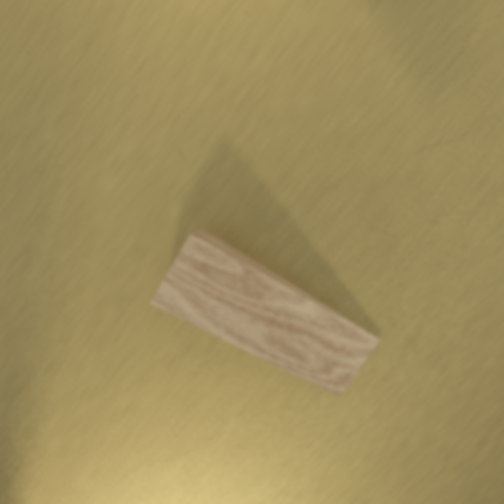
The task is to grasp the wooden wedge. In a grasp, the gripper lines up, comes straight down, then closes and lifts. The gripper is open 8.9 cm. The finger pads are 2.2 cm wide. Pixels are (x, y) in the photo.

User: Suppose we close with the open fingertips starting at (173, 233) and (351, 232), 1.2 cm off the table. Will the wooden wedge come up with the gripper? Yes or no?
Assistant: No
